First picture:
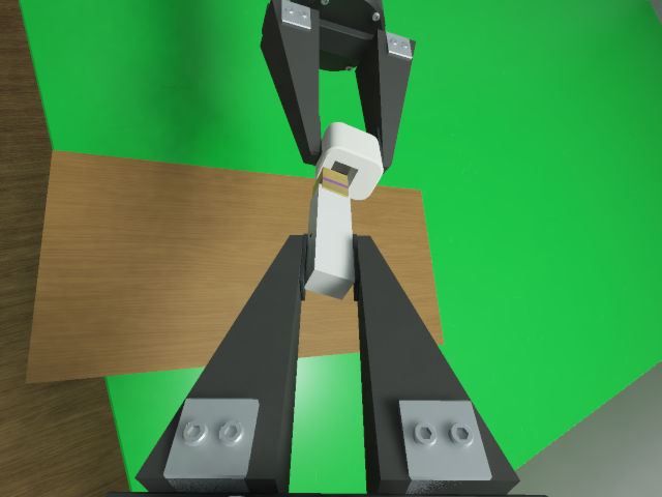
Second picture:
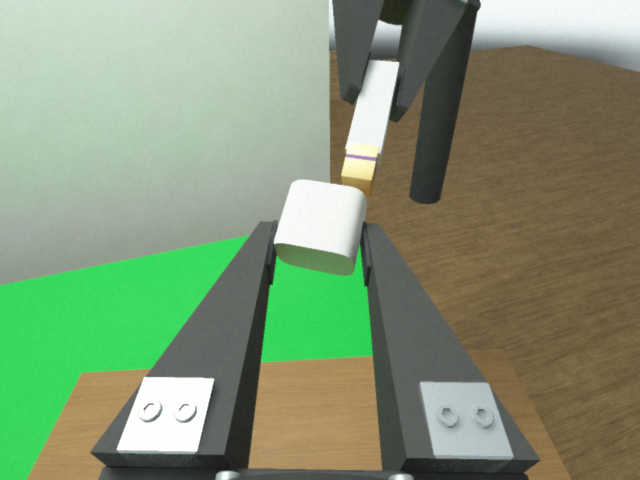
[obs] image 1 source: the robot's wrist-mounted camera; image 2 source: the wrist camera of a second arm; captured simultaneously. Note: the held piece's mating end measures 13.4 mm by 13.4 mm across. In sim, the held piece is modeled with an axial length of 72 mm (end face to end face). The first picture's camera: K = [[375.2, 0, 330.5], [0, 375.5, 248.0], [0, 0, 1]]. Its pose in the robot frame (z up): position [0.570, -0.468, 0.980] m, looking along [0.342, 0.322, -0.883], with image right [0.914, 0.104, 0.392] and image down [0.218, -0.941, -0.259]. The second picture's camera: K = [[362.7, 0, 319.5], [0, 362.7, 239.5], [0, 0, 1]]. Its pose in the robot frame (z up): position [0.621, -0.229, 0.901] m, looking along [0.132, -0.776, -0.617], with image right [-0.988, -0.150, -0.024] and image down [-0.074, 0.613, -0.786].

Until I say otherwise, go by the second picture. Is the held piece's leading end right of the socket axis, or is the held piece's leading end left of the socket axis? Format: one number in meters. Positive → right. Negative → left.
0.0065
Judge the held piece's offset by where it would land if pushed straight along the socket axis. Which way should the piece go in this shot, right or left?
It should go left.
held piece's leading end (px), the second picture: [356, 186]
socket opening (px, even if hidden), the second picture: [337, 201]
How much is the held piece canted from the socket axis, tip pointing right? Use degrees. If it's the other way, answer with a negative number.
0
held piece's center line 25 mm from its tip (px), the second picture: [366, 142]
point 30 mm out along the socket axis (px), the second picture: [351, 147]
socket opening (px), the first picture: [341, 175]
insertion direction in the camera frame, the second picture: [-0.23, 0.90, -0.37]
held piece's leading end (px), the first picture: [330, 181]
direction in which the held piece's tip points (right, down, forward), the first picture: [0.00, -0.67, 0.74]
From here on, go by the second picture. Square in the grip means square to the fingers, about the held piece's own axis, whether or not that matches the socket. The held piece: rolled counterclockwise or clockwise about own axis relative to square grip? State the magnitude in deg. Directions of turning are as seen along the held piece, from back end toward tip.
23 degrees clockwise
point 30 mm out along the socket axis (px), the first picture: [342, 209]
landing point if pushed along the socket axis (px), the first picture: [330, 171]
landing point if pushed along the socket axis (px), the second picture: [352, 204]
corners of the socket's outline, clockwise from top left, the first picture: [335, 160], [358, 169], [347, 189], [325, 181]
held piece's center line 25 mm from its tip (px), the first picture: [329, 210]
